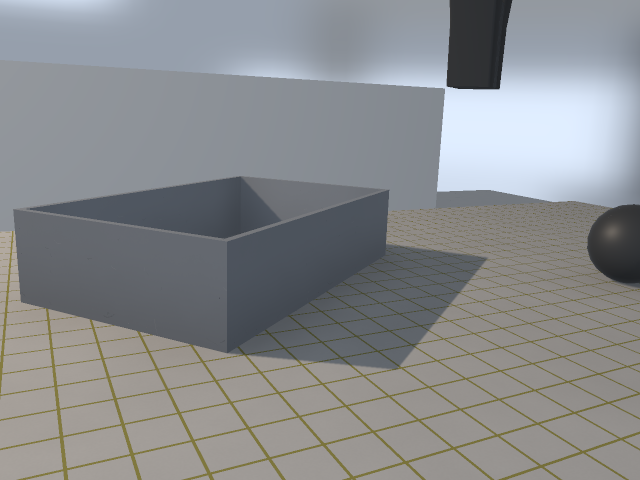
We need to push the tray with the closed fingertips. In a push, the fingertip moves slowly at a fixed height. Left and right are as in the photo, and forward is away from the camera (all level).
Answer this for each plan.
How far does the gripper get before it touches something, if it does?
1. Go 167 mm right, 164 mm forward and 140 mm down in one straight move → About 203 mm
